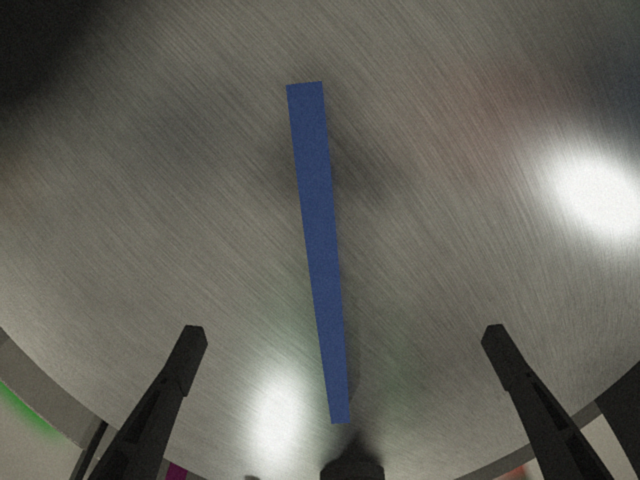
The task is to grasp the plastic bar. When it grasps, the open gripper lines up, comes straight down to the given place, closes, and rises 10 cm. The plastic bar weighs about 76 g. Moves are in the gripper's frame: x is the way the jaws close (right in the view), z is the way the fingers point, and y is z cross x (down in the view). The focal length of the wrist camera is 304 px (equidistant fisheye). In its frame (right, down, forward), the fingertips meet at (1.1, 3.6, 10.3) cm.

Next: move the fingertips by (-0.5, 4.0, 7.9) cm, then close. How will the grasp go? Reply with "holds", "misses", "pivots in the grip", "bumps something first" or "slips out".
holds
